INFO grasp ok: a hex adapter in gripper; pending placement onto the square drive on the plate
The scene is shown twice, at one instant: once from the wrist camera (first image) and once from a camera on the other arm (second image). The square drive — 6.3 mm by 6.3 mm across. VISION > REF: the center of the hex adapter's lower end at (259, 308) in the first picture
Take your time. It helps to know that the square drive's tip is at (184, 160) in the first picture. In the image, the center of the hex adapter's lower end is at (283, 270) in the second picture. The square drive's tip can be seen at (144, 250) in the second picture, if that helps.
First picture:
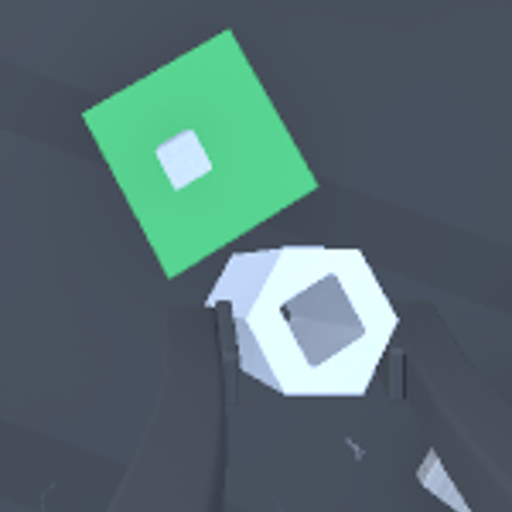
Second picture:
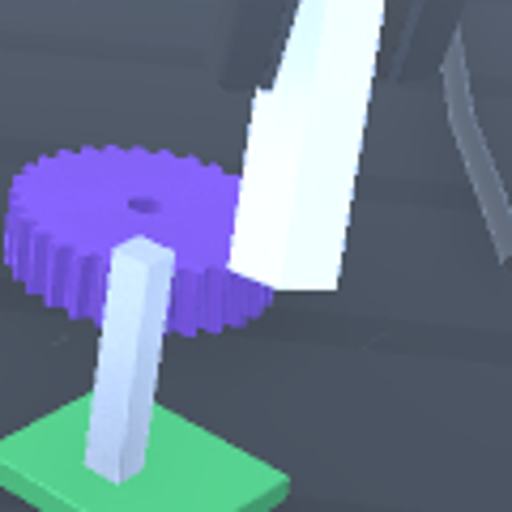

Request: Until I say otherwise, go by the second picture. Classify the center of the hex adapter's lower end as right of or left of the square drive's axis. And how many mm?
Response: 18.4 mm right
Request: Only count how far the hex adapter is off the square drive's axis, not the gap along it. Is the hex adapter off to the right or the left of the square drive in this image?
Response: The right
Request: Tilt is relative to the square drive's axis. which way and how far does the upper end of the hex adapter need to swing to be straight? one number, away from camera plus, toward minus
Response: -8°
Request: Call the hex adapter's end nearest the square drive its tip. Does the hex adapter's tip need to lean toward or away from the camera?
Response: It needs to lean away from the camera.
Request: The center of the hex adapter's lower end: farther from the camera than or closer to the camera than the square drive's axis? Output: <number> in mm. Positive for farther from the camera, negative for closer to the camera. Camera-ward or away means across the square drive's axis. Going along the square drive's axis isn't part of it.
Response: -12.1
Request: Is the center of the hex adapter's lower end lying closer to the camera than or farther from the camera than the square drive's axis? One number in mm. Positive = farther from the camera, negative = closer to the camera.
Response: -12.1
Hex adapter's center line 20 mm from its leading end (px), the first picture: (285, 312)
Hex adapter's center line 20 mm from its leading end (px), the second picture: (307, 125)
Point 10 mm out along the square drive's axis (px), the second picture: (153, 187)
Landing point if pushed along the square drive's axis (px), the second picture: (275, 317)
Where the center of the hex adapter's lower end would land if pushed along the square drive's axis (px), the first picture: (255, 300)
